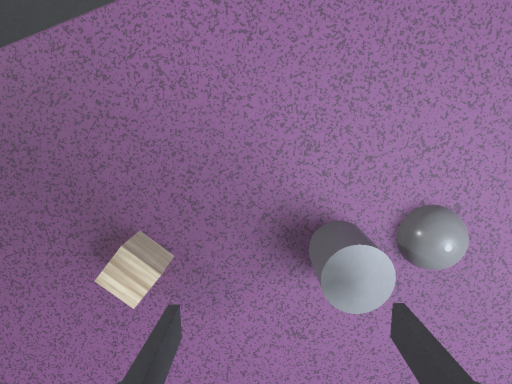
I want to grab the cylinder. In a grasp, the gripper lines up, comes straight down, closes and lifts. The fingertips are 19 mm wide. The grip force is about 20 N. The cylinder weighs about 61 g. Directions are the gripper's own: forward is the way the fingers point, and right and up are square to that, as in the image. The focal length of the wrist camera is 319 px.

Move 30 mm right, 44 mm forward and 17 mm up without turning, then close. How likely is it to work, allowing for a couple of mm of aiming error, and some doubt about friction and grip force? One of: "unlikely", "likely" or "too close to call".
likely
